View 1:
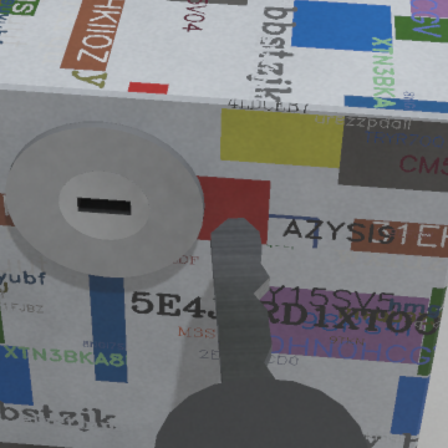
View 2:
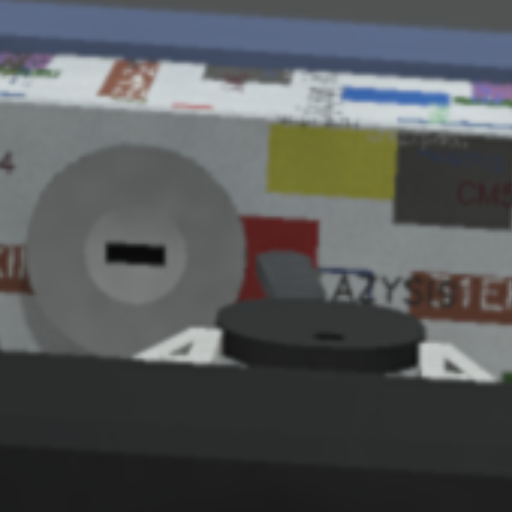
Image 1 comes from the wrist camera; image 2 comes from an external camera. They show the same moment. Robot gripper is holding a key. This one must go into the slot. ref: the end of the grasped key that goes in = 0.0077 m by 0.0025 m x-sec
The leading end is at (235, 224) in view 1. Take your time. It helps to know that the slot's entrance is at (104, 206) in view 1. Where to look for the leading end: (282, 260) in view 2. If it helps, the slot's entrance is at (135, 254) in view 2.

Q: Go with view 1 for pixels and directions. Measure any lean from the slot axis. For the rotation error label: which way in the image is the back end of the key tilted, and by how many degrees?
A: Right, 8.5°
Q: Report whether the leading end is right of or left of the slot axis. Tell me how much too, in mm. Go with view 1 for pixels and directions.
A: right, 19.6 mm
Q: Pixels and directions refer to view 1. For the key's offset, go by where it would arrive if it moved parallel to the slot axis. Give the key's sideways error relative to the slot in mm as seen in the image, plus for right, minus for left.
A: +19.6 mm
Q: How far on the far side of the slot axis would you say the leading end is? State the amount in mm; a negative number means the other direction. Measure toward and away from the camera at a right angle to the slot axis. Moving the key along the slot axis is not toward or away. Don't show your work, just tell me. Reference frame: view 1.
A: -3.9
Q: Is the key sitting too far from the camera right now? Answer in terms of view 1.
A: No
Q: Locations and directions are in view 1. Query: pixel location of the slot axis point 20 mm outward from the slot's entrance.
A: (80, 303)
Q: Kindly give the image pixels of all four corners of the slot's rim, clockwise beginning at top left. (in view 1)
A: (76, 196), (130, 200), (131, 215), (77, 211)
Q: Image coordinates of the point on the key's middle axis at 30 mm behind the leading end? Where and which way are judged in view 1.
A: (252, 387)
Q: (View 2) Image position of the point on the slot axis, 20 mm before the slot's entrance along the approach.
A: (123, 285)
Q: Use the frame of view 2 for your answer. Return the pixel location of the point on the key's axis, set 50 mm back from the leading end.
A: (327, 349)
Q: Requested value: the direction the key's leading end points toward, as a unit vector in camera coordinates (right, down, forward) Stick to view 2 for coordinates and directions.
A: [-0.15, -0.28, 0.95]
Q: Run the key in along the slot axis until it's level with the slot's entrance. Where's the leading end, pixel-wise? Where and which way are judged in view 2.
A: (283, 255)
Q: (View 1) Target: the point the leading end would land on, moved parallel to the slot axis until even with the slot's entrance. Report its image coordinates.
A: (237, 209)
